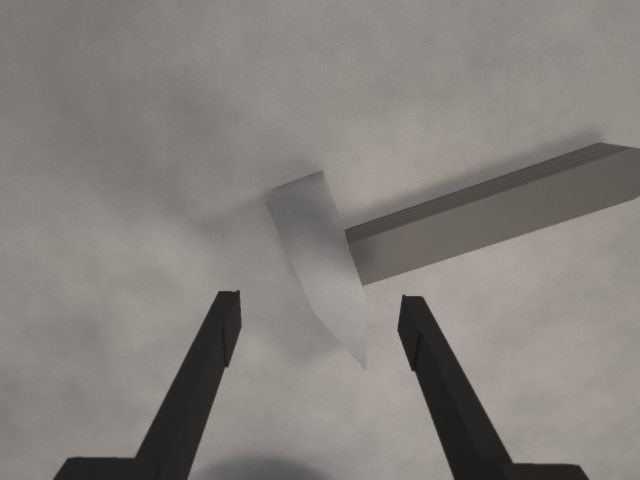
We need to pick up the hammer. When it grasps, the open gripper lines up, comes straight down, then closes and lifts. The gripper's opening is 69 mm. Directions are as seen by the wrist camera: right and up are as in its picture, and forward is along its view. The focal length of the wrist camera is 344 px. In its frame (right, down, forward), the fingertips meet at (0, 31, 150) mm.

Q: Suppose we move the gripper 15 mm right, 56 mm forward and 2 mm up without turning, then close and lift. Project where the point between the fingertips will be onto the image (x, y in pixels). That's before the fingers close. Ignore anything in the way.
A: (345, 287)

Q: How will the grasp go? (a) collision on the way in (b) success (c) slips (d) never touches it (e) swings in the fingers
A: b
